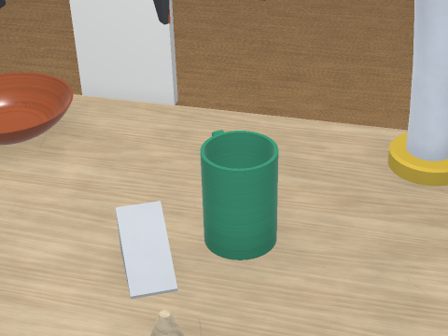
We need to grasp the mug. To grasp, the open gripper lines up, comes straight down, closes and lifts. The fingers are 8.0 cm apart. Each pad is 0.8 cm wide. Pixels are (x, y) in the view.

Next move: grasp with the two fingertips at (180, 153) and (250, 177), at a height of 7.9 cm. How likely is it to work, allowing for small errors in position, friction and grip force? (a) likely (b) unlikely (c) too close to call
a
